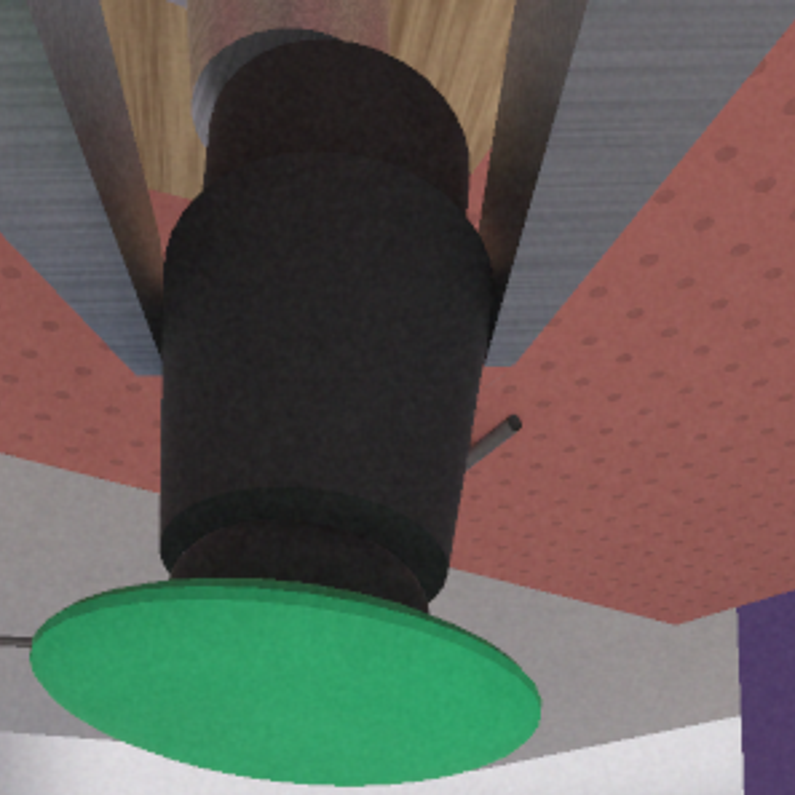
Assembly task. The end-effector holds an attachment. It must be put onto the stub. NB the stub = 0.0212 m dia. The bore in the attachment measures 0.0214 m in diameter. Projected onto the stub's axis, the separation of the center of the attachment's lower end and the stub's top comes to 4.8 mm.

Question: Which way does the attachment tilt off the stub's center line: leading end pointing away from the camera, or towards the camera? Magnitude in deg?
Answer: Away, 6°

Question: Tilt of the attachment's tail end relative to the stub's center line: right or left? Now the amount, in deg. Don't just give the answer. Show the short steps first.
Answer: Leading end at x=340, y=165
50 mm back along its center line: x=298, y=619
If it were straight, that would be at x=362, y=639
The difference has a component of 62.1 px left
At about 9.56 px/mm, that's 62.1 / 9.56 = 6.5 mm
Its tail end leans asin(6.5 / 50) = 7° that way, so its leading end points right
So: Left, 7°

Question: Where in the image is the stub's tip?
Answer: x=293, y=117

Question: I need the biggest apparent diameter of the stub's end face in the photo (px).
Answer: 202 px

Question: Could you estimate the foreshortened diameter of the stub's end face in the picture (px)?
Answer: 161 px

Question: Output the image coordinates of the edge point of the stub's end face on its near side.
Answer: x=286, y=28

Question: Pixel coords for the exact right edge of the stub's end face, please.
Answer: x=393, y=114

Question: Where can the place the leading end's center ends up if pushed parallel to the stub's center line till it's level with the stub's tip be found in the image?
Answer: x=338, y=119

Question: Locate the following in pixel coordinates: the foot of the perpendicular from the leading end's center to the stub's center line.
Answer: x=295, y=163
